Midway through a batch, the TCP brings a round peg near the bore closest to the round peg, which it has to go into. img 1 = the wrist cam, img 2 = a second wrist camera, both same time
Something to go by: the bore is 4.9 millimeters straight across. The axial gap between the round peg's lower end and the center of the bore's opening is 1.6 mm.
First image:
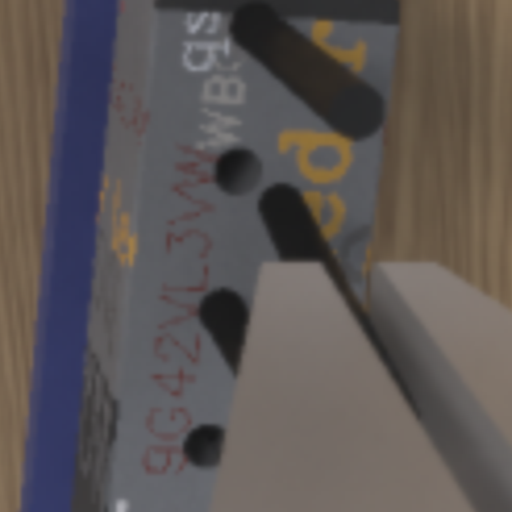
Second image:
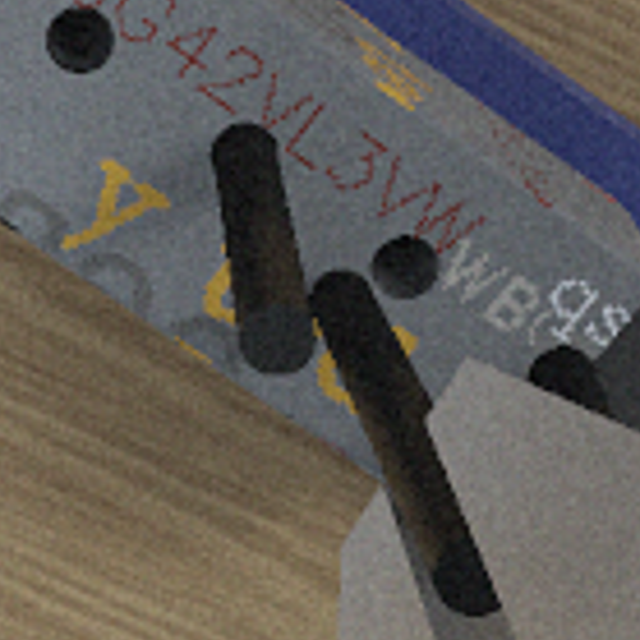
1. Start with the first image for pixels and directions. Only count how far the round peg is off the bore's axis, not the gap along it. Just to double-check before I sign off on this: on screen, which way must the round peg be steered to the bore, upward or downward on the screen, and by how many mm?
Upward, 3.1 mm
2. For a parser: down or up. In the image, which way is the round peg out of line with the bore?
down
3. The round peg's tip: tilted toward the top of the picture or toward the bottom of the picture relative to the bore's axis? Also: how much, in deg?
0°
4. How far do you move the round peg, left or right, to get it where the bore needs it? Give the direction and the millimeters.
4.1 mm left
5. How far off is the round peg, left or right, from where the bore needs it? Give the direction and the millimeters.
4.1 mm right
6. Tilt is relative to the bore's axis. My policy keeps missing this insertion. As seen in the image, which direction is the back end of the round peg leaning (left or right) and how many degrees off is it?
Left, 5 degrees
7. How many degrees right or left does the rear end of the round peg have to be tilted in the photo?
5° right.
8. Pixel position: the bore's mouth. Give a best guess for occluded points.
[237, 171]
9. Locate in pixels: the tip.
[281, 205]
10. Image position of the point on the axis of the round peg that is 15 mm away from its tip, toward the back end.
[303, 250]
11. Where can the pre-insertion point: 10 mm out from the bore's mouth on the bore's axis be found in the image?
[260, 198]
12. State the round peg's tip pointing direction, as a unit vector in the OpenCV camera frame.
[0.00, -0.26, 0.97]
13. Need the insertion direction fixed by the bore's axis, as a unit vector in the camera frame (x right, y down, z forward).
[-0.09, -0.25, 0.96]
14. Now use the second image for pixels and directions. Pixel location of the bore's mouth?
[405, 267]
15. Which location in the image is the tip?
[340, 299]
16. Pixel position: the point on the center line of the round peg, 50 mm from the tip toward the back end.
[458, 538]
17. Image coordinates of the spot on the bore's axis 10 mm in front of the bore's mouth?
[421, 315]
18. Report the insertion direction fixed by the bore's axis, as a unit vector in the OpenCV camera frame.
[0.04, -0.34, 0.94]
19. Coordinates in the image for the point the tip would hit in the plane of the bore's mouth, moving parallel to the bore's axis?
[338, 291]
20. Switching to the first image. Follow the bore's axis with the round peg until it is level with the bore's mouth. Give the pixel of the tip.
[277, 200]
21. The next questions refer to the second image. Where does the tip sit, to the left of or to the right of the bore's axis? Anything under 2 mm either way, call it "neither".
Left
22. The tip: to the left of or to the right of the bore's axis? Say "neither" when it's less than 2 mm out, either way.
Left
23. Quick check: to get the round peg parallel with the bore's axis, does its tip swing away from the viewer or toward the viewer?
Toward
